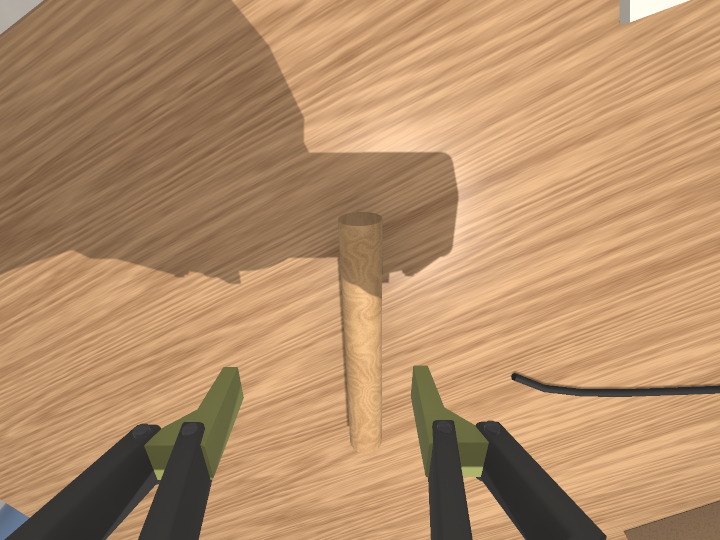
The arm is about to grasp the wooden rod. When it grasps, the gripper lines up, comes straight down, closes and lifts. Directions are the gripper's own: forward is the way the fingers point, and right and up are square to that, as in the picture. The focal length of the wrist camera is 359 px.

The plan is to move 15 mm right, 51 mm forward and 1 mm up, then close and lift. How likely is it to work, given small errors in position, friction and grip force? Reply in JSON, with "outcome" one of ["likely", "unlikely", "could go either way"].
{"outcome": "could go either way"}

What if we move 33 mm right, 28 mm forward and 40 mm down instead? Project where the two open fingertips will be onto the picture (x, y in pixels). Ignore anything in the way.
(331, 401) and (462, 400)

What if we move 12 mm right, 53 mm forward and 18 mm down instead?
(295, 338) and (419, 337)

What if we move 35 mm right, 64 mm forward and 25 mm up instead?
(334, 258) and (463, 258)

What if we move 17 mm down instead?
(247, 413) and (409, 412)
